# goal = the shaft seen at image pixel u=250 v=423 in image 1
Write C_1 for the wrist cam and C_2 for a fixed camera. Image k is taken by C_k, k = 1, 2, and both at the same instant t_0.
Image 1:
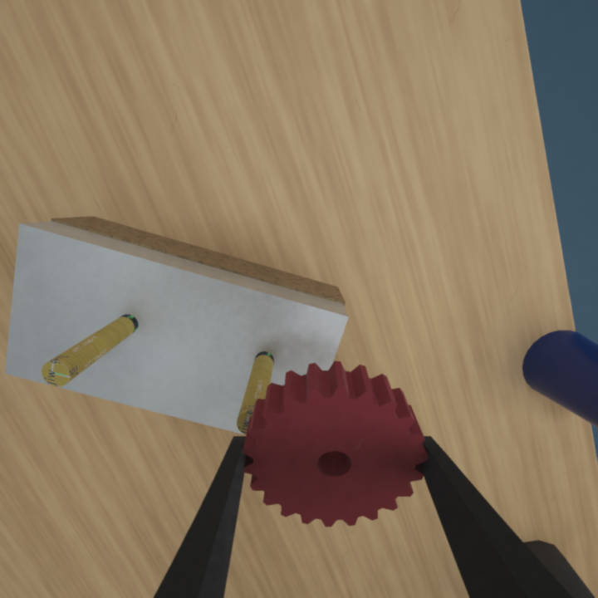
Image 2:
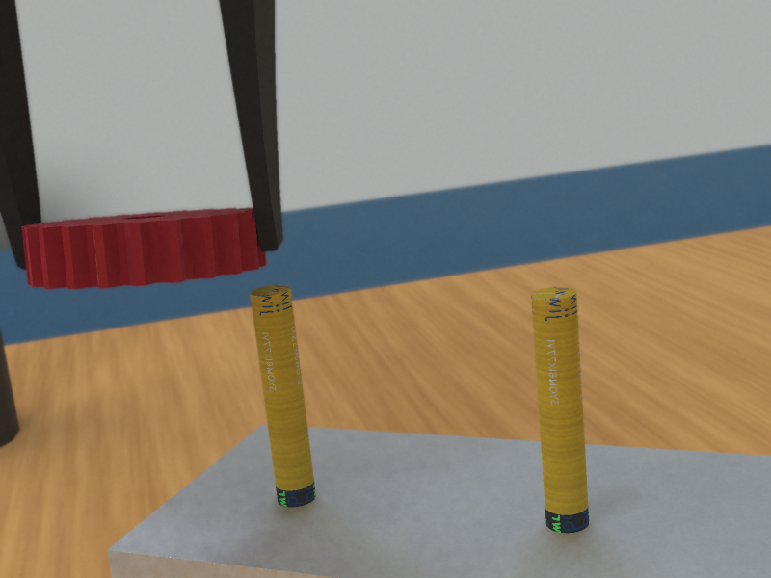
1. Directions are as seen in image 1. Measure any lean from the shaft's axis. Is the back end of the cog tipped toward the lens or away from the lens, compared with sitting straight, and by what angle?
Away from the lens, 8°
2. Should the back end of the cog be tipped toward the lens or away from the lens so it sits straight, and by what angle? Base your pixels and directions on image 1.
Toward the lens, 8°
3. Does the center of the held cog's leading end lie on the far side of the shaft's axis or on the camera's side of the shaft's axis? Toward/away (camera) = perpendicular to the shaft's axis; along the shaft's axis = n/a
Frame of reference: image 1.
camera's side
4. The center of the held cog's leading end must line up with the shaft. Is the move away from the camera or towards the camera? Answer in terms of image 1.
away
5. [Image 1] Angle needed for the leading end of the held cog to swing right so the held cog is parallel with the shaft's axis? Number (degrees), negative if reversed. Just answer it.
-1
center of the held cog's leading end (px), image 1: (331, 431)
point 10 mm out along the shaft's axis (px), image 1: (246, 442)
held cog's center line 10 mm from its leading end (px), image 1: (333, 456)
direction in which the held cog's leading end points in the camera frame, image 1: [0.02, -0.38, 0.93]
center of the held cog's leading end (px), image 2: (149, 273)
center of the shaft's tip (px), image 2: (270, 290)
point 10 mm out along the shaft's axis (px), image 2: (264, 248)
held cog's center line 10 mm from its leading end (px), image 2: (145, 230)
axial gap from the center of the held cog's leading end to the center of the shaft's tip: 6.3 mm
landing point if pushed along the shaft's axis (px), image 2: (154, 300)
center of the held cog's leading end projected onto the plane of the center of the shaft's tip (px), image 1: (329, 420)
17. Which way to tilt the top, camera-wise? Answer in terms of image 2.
Toward the camera.
